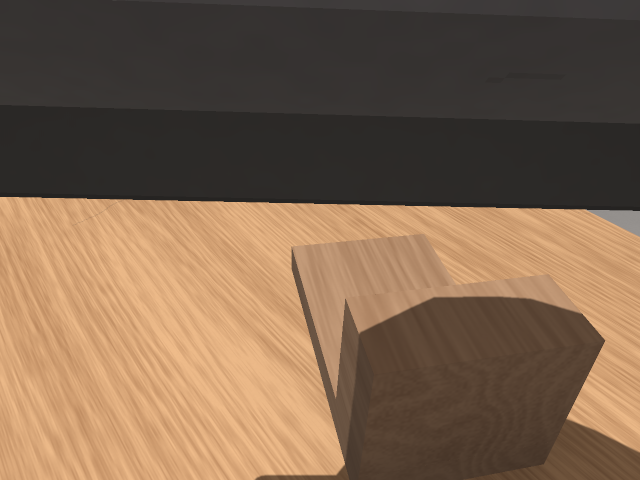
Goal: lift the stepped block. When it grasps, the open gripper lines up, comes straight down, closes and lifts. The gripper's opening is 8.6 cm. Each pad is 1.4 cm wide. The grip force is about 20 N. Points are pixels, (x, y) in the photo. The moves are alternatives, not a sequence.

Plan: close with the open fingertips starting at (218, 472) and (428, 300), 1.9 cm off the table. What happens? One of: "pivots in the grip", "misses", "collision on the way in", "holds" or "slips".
slips

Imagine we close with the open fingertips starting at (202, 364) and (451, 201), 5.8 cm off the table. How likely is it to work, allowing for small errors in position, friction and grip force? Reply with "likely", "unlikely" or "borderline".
unlikely
